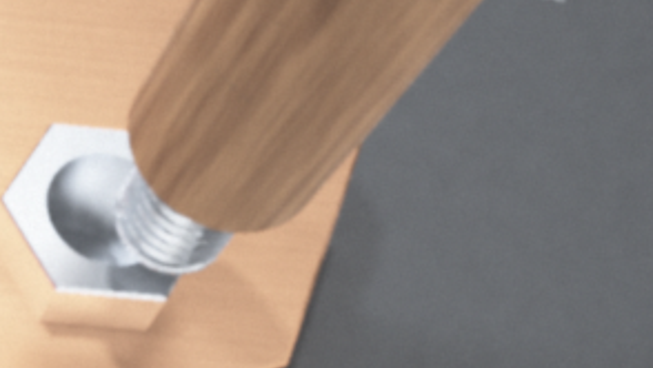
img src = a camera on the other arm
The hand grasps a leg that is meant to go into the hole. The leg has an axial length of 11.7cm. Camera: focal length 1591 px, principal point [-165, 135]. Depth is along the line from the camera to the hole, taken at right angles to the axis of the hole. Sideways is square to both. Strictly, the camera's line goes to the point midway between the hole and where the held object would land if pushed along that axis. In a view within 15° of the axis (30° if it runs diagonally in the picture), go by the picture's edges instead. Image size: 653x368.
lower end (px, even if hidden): [168, 222]
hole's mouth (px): [107, 208]
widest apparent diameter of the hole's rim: 128 px
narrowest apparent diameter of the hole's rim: 107 px
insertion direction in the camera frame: [-0.11, 0.50, 0.86]
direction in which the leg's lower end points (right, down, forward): [-0.12, 0.47, 0.87]
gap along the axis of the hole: 3 mm
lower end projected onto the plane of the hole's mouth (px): [161, 234]
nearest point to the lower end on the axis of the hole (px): [114, 196]
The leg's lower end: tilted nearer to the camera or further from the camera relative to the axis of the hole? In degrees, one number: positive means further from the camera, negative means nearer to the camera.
1
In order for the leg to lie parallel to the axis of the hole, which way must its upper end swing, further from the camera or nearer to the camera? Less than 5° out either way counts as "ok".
ok
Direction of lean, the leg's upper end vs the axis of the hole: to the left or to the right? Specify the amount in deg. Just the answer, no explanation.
right, 1°
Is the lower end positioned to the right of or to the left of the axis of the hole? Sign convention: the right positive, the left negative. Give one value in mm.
8
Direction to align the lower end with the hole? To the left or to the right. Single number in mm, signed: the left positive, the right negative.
8
